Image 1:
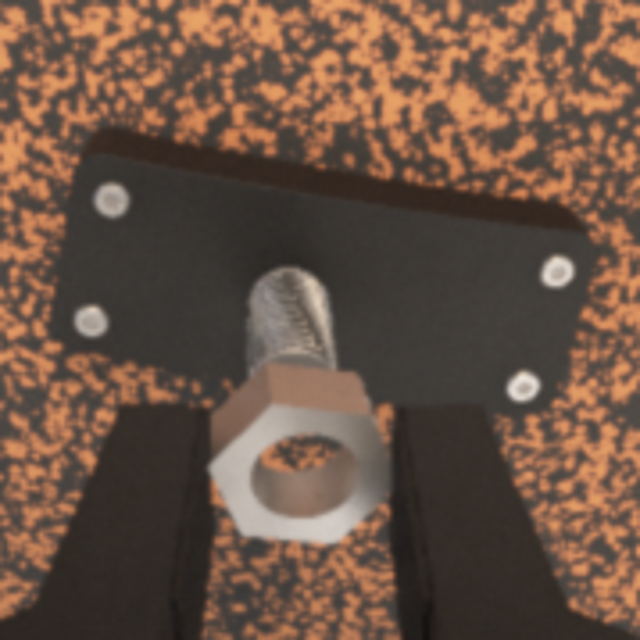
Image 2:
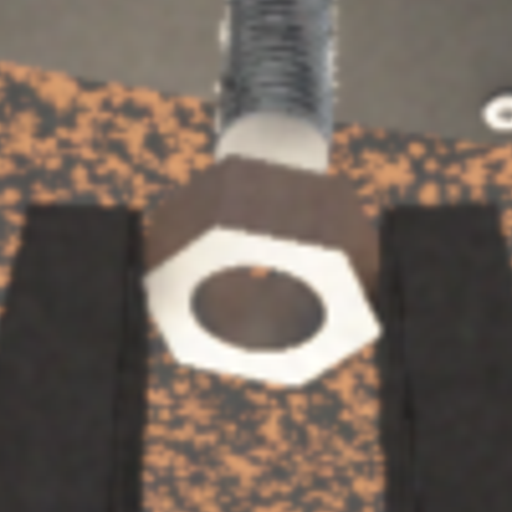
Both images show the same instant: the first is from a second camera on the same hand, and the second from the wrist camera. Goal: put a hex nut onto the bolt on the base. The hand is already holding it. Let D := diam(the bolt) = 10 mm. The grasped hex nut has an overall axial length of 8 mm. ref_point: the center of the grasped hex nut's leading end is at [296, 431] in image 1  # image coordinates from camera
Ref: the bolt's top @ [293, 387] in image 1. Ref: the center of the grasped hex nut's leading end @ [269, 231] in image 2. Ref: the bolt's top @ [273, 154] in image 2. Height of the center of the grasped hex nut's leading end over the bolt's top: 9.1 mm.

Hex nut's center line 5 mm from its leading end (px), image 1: [301, 457]
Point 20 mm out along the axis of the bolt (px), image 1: [299, 491]
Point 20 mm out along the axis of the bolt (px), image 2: [265, 334]
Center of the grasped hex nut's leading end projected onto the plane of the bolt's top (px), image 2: [273, 154]
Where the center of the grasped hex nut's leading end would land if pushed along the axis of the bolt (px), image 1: [293, 387]
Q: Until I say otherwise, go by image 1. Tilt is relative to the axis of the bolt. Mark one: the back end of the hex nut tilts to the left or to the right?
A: right
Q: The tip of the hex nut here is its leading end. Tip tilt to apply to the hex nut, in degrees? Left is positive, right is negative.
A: -4°
